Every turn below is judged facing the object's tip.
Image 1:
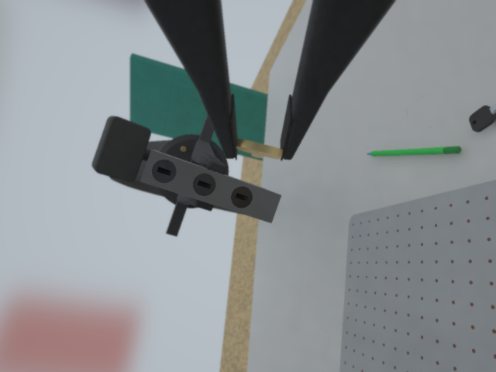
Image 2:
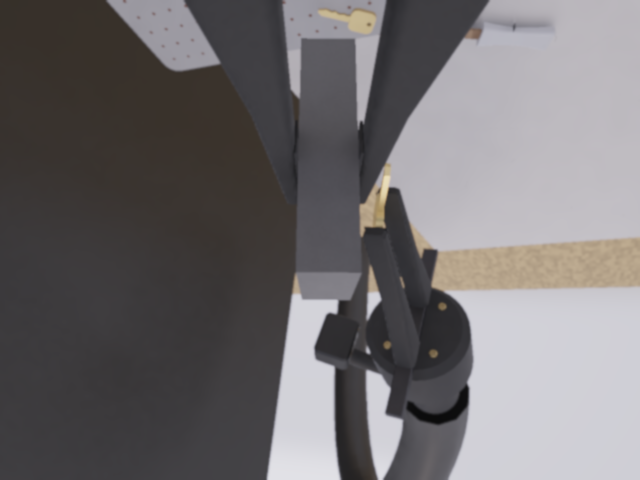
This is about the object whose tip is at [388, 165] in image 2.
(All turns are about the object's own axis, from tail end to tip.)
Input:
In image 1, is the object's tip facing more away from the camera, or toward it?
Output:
away
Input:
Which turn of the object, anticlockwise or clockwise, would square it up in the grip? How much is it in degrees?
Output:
clockwise, 12.8 deg
